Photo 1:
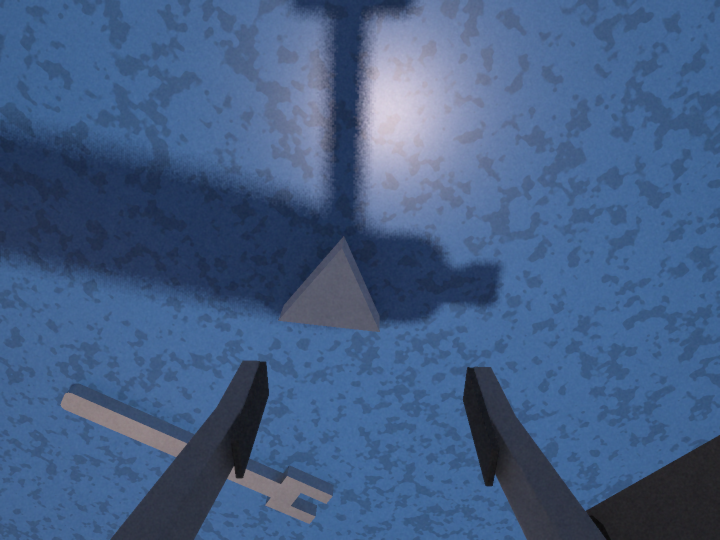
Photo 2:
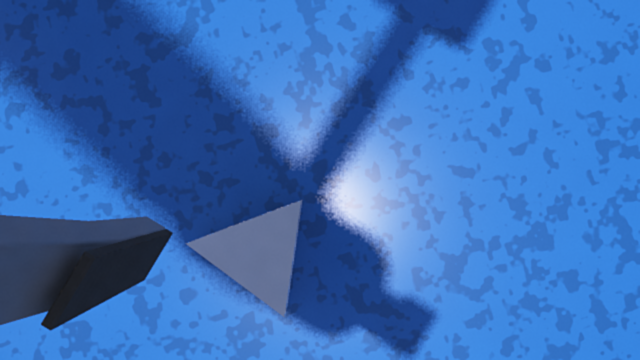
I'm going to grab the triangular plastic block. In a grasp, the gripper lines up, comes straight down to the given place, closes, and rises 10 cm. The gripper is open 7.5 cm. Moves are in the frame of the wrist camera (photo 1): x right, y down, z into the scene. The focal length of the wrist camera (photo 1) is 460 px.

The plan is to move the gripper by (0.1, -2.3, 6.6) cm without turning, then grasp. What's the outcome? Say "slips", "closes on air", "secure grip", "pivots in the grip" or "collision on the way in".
collision on the way in

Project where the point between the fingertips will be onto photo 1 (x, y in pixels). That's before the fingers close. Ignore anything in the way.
(366, 305)
